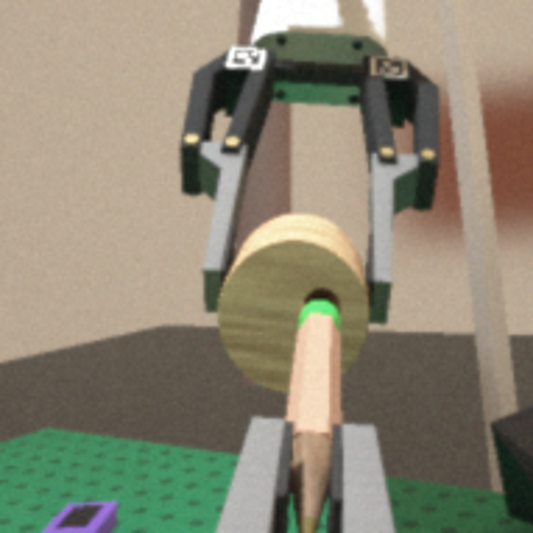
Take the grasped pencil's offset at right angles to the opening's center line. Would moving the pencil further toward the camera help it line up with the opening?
No
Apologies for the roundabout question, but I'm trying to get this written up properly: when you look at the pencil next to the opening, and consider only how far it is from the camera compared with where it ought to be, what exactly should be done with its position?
Move it farther from the camera
